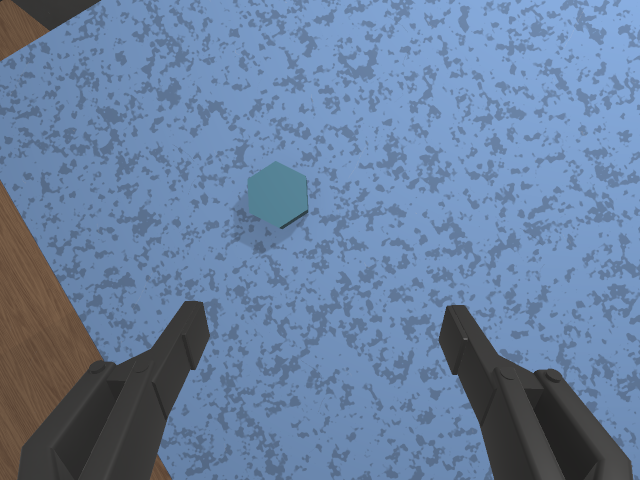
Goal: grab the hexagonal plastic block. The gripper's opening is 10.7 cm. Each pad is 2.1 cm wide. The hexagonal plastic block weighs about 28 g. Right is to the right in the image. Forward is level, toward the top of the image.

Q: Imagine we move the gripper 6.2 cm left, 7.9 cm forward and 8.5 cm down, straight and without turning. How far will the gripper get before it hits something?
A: All the way

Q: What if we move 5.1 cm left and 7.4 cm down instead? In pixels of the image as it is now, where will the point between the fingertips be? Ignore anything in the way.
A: [249, 296]

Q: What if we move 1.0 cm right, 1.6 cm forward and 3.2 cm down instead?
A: [342, 278]
